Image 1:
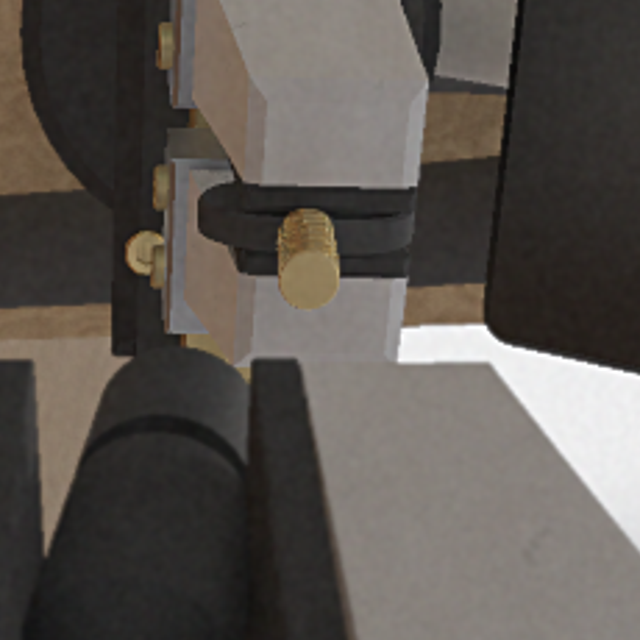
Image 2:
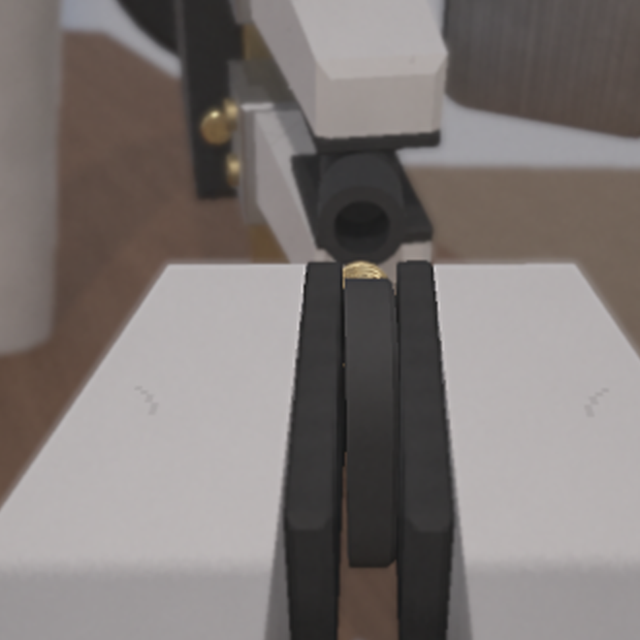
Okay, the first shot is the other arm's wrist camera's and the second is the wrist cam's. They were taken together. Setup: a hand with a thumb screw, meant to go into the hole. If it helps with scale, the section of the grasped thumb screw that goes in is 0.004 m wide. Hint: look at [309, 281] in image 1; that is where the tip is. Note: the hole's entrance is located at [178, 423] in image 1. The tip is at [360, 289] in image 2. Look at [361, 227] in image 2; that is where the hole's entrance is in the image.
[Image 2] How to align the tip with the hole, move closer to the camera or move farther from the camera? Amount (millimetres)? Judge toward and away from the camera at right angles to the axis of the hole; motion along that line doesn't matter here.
6 mm farther
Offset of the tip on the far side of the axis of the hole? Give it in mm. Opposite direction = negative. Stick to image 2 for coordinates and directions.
-6
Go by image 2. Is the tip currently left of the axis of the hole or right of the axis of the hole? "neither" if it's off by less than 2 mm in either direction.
neither
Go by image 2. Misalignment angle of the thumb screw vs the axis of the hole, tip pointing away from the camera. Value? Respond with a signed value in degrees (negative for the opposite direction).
-1
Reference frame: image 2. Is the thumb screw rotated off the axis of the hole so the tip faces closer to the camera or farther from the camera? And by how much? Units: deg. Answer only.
1° closer
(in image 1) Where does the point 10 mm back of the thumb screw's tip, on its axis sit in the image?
[306, 236]
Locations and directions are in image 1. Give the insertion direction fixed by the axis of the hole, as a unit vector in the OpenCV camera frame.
[-0.12, 0.43, -0.89]
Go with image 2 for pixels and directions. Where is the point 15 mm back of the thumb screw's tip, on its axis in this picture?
[368, 418]
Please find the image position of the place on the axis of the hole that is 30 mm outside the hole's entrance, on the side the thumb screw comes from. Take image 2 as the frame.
[369, 409]
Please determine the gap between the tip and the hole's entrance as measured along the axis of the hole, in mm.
25
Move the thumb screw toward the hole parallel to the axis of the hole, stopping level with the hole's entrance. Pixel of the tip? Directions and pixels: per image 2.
[356, 158]
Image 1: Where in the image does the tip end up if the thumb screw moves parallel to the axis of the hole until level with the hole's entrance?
[309, 441]
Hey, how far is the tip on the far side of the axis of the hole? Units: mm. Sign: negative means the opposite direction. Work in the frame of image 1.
0
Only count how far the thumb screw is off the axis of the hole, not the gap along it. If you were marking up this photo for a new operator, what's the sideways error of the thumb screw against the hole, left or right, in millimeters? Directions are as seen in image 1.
Right, 6 mm
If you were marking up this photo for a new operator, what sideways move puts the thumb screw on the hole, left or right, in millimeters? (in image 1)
Left, 6 mm
